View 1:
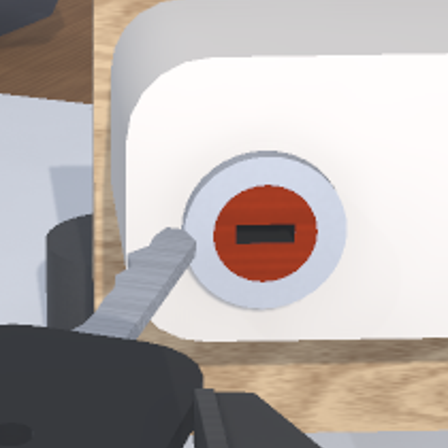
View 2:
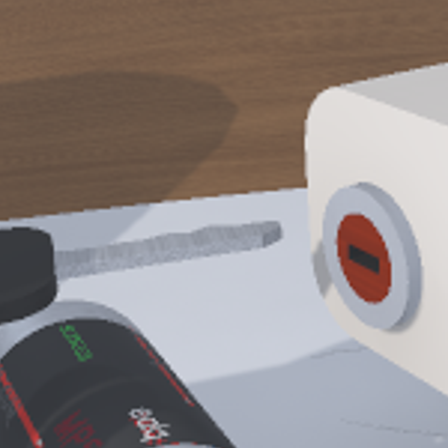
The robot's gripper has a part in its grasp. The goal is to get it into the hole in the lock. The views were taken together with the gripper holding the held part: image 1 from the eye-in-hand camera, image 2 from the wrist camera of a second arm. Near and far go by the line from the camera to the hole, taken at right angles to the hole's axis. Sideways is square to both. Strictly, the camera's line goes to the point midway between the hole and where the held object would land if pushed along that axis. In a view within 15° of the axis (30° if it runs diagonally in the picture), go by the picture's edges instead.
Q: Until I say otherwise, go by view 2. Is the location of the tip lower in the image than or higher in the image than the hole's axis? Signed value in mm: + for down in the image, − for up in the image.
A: -7
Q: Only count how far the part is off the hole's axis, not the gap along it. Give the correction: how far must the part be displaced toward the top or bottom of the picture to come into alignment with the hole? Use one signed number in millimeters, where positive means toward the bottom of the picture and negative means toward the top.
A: +7 mm
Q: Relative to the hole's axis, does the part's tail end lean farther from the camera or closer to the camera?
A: Farther
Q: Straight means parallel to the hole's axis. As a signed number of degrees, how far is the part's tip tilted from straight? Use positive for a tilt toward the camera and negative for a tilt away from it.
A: +19.3°
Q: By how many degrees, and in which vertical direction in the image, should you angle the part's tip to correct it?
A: 8.7° up
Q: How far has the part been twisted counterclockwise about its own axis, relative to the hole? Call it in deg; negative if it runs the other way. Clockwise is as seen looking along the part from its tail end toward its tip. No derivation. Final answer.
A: 0.0
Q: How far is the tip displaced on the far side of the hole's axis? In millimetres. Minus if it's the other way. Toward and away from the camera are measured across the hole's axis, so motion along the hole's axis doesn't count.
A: 9
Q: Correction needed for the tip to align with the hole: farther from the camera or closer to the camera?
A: Closer
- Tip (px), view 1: [174, 235]
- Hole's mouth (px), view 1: [265, 233]
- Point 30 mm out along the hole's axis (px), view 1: [311, 340]
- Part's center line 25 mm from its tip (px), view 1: [108, 322]
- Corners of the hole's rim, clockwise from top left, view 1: [236, 224], [295, 223], [294, 242], [235, 243]
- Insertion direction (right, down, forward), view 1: [-0.01, -0.31, 0.95]
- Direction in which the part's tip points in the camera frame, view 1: [0.35, -0.30, 0.89]
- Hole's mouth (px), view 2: [363, 258]
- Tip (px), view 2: [280, 229]
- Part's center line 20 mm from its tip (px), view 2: [135, 251]
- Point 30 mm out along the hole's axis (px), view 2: [163, 323]
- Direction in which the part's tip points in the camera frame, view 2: [0.95, -0.17, 0.25]
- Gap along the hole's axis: 6 mm
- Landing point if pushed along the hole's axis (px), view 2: [315, 219]
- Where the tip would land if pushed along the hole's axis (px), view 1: [170, 218]
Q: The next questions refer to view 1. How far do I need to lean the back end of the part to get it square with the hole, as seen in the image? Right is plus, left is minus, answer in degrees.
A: 20.0°
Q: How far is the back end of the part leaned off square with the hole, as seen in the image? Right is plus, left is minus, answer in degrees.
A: -20.0°
